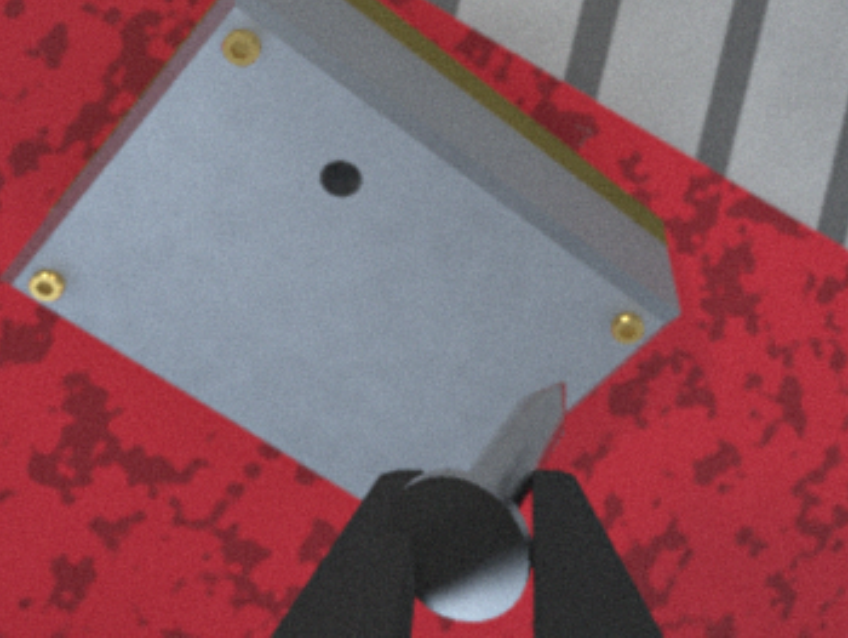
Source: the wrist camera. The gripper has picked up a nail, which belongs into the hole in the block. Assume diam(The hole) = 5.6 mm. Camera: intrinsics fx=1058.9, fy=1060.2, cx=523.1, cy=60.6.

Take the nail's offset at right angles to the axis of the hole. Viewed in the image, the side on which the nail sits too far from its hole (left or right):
Right
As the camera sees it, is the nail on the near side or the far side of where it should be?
the near side
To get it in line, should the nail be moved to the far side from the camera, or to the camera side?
To the far side from the camera, 7.3 mm.
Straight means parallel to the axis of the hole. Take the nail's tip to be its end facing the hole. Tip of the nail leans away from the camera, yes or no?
Yes
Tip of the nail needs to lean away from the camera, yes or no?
No
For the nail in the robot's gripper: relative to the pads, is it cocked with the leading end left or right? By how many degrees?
18° right
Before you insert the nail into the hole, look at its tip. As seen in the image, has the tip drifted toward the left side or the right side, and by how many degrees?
The right side, 20 degrees
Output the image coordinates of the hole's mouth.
(340, 179)
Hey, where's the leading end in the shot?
(561, 384)
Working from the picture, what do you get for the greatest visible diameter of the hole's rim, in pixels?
43
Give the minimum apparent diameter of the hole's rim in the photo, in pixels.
36
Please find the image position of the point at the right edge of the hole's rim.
(361, 181)
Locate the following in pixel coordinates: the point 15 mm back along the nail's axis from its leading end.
(509, 466)
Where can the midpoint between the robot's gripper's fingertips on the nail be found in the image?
(478, 486)
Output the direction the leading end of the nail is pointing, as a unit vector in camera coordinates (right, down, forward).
[0.31, -0.14, 0.94]
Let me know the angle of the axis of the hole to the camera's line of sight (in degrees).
32
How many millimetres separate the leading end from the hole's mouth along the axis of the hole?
43.2 mm
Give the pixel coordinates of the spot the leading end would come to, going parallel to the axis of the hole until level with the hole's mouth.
(551, 157)
